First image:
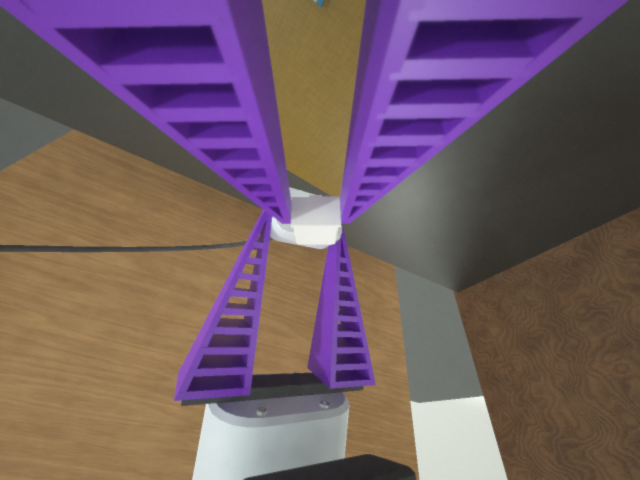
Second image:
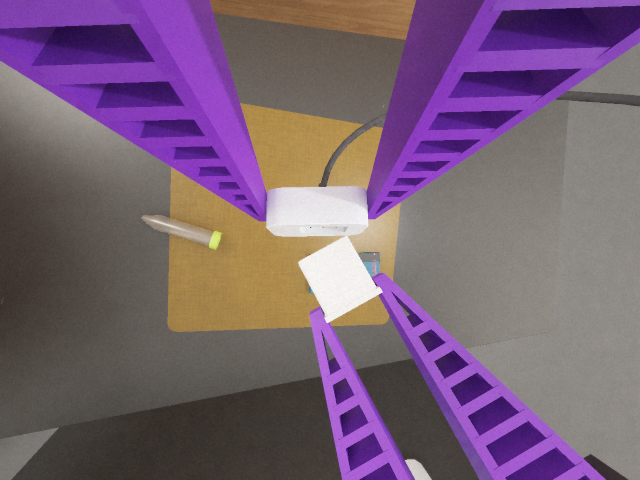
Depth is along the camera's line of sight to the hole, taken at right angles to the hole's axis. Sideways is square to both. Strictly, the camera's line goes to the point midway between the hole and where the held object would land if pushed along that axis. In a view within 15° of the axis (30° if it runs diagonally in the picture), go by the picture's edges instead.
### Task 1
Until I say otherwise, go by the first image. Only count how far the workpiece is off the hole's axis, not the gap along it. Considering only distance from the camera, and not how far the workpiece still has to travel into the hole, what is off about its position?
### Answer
It is too close to the camera

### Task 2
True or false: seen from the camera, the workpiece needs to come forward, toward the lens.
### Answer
False

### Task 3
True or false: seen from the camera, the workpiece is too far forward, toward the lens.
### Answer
True

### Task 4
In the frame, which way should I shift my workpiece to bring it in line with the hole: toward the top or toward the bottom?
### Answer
top

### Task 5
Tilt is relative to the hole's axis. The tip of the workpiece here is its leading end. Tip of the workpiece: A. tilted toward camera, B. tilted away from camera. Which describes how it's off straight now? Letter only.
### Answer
B

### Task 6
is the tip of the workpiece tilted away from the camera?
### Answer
yes

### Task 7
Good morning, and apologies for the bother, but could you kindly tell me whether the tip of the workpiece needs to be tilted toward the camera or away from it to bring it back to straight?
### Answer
Toward

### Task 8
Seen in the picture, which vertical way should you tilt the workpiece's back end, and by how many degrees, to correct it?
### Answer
Down, 21°
